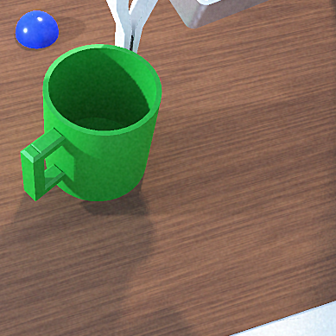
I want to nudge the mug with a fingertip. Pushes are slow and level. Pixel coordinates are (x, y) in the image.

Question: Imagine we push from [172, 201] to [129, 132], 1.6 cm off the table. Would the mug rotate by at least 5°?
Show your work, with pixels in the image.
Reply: In the image, it goes mostly up.
The center of mass is at [92, 134]. Projected to the push's height, it's at [91, 150].
The push's line passes right of the center of mass.
Pushing up, right of the center of mass, turns it counterclockwise.
Answer: Yes.
